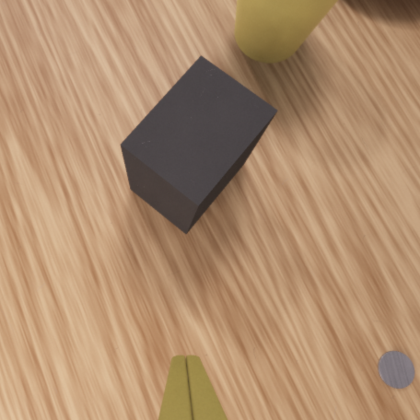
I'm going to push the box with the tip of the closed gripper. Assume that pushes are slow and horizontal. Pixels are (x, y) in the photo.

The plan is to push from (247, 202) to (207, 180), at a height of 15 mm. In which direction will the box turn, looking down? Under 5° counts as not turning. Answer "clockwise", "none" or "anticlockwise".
none
